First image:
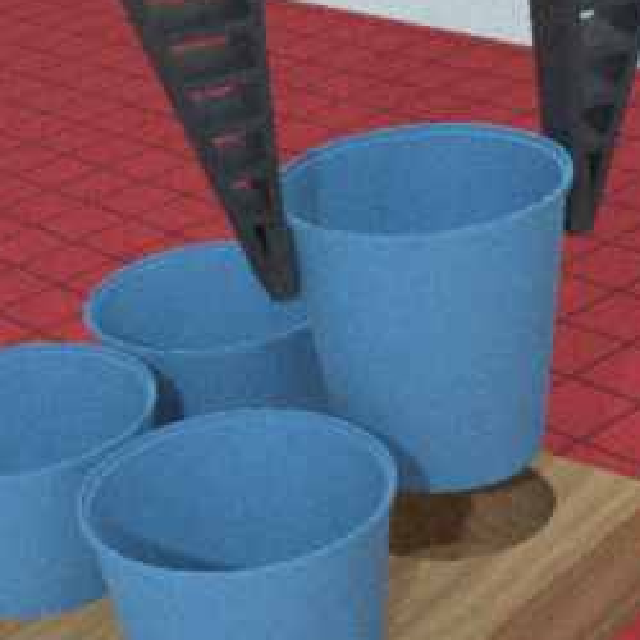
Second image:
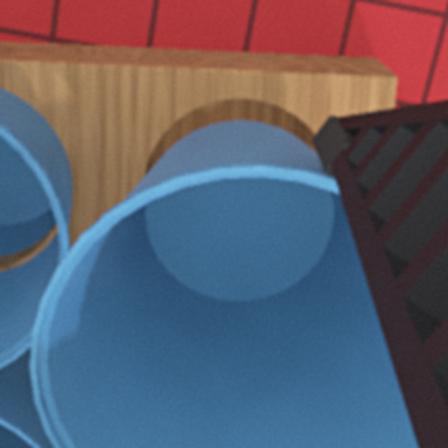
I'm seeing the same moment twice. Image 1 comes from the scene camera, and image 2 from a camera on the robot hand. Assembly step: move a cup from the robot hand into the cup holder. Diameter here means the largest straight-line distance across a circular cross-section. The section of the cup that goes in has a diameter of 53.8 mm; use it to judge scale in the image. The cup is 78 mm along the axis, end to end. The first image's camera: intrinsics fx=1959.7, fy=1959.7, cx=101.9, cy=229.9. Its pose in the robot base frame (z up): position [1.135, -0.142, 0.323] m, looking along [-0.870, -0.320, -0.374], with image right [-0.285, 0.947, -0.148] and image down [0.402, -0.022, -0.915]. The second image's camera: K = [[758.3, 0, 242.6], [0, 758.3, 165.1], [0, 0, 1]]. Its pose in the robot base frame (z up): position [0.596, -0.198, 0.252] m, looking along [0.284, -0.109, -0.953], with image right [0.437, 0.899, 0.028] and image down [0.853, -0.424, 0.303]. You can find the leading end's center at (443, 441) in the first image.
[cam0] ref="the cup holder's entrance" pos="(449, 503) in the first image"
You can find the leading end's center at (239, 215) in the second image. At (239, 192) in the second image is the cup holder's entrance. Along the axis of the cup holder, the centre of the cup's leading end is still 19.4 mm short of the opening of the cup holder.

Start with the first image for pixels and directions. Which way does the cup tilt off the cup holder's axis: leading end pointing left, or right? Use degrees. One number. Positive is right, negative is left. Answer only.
0

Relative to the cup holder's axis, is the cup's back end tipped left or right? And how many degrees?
0°
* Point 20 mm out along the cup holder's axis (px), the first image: (443, 440)
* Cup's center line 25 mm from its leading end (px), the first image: (435, 359)
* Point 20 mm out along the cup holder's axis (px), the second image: (240, 216)
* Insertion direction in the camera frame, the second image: [-0.03, -0.30, 0.95]
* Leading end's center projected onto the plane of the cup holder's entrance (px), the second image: (238, 191)
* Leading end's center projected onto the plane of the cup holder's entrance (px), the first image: (449, 502)
